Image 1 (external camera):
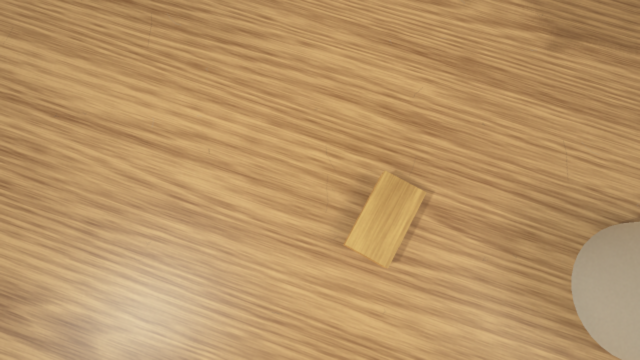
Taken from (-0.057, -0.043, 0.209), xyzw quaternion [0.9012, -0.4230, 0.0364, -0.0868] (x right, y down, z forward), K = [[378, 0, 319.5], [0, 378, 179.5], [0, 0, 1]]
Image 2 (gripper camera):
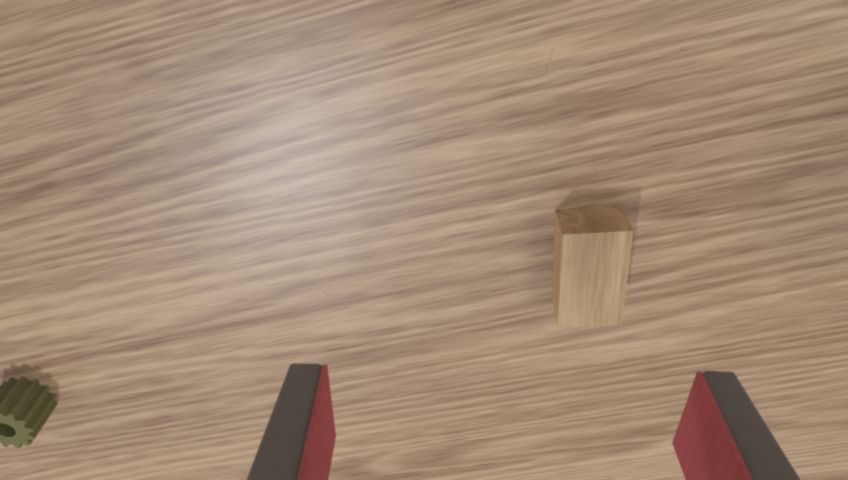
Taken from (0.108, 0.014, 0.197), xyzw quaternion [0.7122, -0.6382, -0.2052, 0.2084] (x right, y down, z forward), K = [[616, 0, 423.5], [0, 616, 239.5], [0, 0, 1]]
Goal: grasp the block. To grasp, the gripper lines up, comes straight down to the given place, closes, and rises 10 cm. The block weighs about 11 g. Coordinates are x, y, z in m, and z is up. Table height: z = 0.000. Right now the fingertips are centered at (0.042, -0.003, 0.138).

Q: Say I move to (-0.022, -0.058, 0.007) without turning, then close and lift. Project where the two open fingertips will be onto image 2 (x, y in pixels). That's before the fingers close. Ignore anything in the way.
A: (526, 260) and (657, 262)

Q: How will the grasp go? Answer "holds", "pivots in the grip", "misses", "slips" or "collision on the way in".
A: holds
